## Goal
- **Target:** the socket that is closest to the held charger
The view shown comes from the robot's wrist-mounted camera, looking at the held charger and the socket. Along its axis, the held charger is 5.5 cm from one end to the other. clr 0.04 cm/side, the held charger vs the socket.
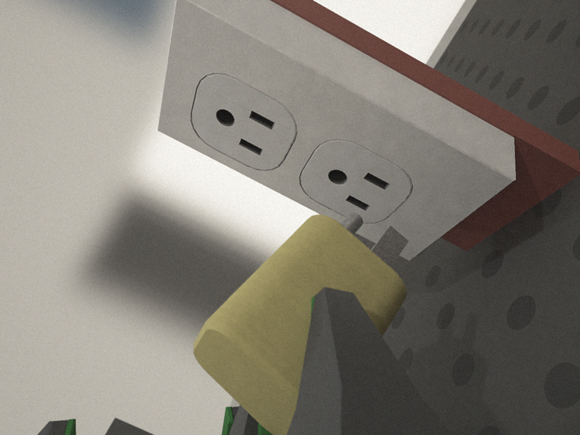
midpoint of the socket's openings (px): (353, 185)
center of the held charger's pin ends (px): (372, 232)
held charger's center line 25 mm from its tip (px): (325, 291)
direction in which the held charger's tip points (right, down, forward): [0.58, -0.56, 0.60]
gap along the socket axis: 22 mm
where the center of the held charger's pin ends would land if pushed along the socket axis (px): (385, 179)

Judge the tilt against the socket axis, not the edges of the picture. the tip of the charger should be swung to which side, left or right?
left

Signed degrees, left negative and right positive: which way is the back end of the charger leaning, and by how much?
-18°

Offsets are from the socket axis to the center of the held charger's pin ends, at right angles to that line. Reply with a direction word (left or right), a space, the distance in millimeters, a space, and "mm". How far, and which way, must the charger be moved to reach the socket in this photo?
left 9 mm

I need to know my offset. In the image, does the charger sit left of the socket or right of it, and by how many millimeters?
Right of it, 9 mm

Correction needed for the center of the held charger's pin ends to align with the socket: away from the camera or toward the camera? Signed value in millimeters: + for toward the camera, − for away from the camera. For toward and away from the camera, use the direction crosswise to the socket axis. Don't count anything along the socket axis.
-6

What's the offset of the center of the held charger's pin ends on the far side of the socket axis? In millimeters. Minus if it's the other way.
-6

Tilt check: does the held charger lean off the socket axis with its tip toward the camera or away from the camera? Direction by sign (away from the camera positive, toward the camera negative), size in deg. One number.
5

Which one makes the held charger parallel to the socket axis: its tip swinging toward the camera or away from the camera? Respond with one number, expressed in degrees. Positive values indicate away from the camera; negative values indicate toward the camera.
-5
